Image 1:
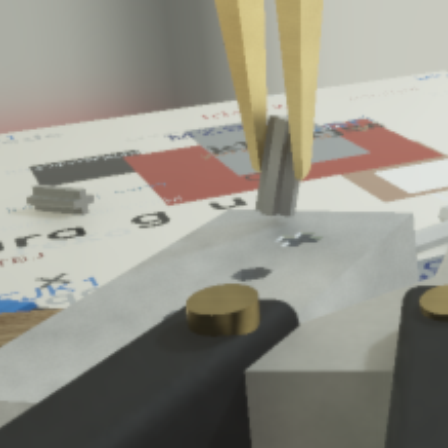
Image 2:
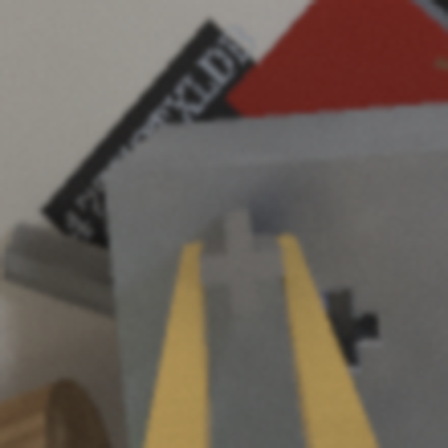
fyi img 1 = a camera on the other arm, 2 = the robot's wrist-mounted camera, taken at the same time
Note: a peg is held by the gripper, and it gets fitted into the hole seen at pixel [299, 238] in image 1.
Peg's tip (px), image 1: (274, 213)
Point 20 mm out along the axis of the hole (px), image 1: (292, 168)
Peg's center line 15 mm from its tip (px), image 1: (282, 161)
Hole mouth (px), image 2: (341, 330)
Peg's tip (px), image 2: (239, 248)
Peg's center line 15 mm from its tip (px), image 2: (240, 257)
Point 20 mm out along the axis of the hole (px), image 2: (332, 385)
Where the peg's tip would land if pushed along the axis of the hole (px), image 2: (242, 242)
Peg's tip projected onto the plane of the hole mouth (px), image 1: (275, 222)
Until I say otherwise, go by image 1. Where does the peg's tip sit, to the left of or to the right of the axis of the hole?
Left
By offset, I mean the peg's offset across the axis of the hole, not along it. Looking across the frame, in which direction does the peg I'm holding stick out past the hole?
To the left.
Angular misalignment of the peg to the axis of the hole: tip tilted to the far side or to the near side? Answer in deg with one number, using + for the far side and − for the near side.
-5
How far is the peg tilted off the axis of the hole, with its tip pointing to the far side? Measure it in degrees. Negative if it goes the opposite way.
-5
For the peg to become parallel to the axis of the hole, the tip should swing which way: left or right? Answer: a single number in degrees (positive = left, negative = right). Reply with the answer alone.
-14
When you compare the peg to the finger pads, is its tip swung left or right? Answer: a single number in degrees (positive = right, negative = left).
0
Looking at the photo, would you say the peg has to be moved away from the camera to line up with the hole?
No
